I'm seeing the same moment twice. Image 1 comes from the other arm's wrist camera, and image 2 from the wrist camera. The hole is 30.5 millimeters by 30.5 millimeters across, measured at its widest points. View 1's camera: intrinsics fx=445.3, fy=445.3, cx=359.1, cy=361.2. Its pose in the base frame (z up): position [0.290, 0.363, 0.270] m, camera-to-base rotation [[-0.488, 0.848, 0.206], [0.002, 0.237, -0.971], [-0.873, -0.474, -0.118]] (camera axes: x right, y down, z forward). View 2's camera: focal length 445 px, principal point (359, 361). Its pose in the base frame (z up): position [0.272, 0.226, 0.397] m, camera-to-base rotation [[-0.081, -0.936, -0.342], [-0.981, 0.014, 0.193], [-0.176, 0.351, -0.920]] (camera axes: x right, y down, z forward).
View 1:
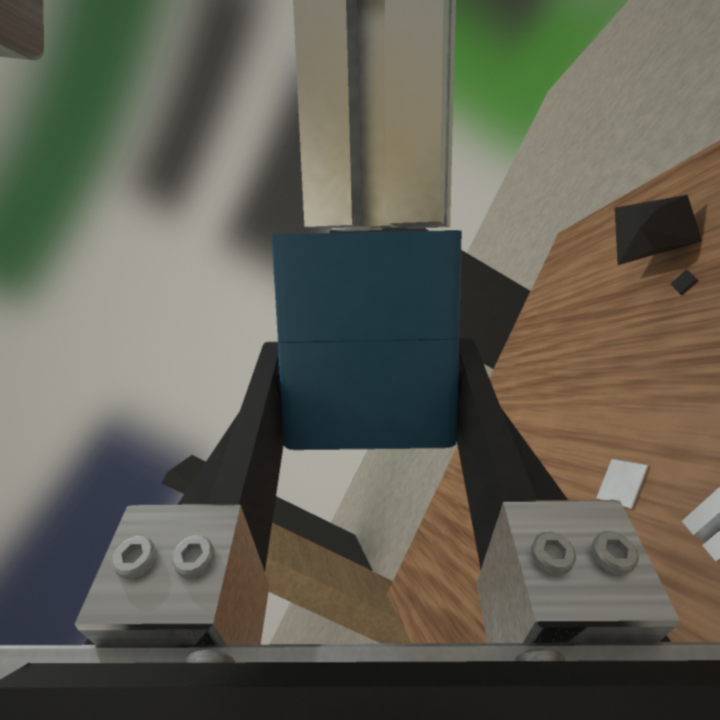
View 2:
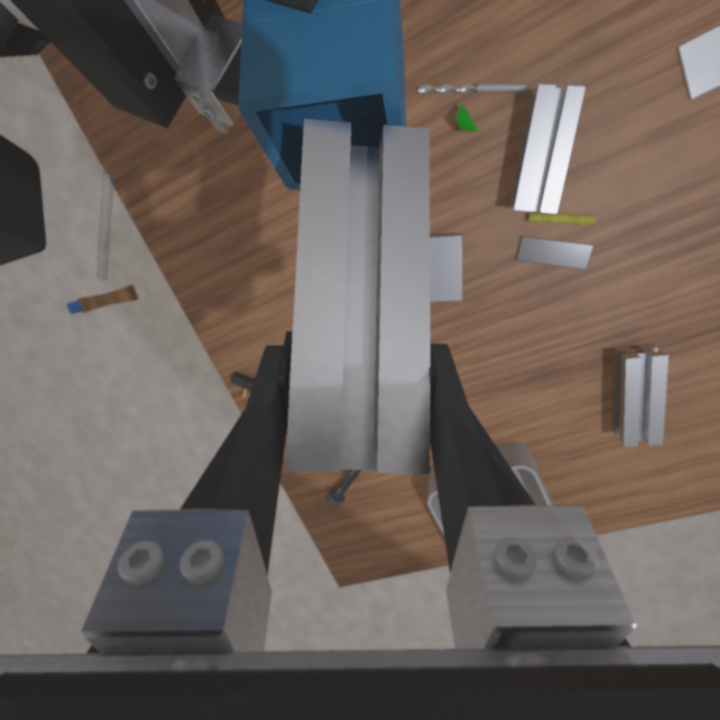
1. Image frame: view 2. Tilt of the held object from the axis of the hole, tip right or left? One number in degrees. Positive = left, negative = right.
-2
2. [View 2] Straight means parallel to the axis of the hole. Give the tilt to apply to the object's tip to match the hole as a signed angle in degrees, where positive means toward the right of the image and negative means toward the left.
-2°
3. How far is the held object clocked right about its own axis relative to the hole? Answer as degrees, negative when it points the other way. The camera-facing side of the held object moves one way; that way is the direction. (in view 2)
15
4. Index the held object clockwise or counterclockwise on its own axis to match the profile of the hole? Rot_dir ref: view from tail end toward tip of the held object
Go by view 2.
Counterclockwise
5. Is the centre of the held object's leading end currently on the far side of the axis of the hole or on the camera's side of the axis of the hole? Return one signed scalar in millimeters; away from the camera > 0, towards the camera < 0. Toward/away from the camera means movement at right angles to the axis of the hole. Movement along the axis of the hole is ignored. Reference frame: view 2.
2.9
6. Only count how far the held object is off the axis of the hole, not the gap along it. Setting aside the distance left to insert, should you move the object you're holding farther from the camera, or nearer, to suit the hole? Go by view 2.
Nearer
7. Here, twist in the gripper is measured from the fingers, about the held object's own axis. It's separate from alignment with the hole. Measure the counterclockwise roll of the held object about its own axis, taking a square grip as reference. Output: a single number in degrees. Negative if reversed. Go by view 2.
-4
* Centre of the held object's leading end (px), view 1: (384, 227)
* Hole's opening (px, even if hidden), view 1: (366, 238)
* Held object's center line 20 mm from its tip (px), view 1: (383, 138)
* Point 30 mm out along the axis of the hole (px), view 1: (363, 96)
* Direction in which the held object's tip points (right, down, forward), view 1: [0.02, 0.97, 0.24]
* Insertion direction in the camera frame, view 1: [0.02, 0.98, 0.21]
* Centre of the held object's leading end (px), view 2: (362, 162)
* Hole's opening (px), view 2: (332, 144)
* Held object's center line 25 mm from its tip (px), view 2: (359, 248)
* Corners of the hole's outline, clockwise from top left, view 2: (255, 111), (382, 93), (395, 172), (295, 183)
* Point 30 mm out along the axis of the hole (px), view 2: (332, 251)
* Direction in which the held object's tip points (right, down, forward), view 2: [0.03, -0.98, 0.17]
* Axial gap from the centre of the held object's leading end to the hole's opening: 3.0 mm
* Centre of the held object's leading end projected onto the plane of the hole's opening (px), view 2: (362, 152)
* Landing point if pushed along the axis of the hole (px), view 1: (384, 239)
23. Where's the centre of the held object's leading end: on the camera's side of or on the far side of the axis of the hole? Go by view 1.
Far side
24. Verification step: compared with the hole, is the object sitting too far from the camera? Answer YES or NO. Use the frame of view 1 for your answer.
YES
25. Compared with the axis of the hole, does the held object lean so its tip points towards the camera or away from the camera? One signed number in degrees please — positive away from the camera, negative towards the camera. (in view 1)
2
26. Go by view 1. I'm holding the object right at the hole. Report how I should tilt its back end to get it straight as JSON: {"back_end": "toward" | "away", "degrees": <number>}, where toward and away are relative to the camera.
{"back_end": "away", "degrees": 2}
